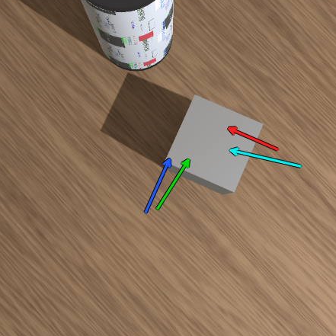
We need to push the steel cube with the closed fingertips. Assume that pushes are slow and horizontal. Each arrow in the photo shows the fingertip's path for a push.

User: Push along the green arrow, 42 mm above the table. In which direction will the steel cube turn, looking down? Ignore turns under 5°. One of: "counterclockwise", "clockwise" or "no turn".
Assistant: clockwise
